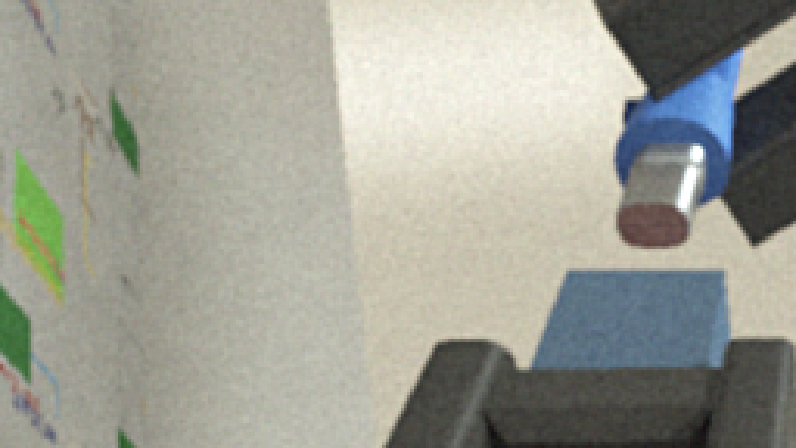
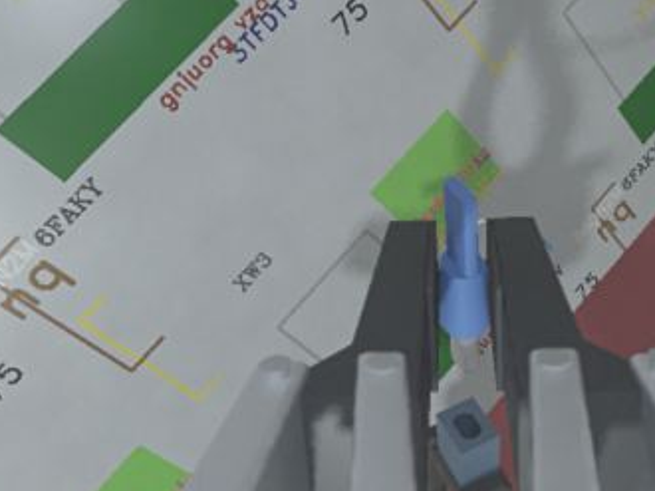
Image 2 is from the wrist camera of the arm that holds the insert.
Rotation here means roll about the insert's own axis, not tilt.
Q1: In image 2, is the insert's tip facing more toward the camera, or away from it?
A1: Away

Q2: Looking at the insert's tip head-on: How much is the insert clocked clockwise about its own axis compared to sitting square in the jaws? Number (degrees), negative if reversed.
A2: 28
